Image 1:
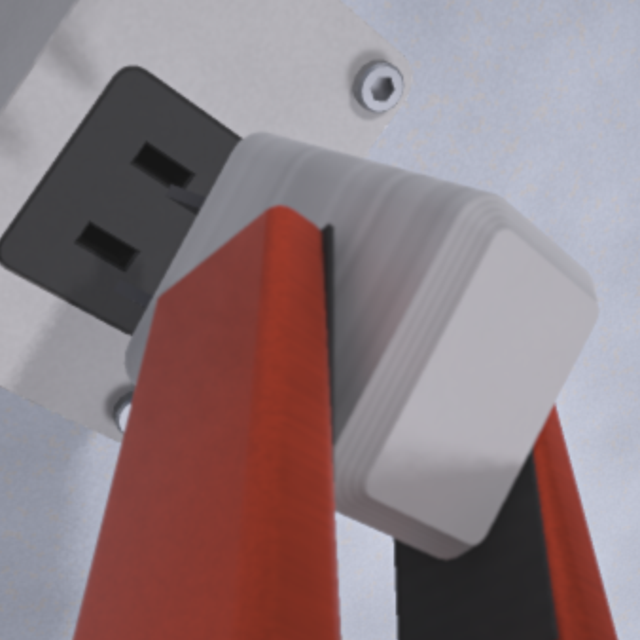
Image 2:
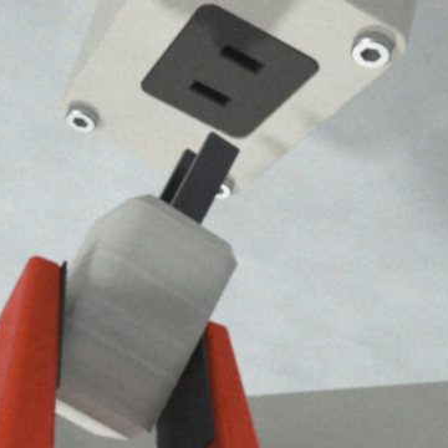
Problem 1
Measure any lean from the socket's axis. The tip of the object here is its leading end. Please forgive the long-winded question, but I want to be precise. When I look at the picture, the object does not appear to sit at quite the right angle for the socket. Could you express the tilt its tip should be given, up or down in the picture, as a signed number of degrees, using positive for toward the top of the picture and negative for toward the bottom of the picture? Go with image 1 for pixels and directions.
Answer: +6°
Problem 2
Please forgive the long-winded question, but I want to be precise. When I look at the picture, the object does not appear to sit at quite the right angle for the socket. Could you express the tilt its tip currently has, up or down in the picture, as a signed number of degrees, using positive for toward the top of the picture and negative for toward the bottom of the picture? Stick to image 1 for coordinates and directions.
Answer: -6°
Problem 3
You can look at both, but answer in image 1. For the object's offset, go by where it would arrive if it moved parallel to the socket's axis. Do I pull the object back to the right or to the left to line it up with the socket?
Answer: right
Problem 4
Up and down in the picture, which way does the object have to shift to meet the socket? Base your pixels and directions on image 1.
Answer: Down
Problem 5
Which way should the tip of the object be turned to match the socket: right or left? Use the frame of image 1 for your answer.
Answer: Right
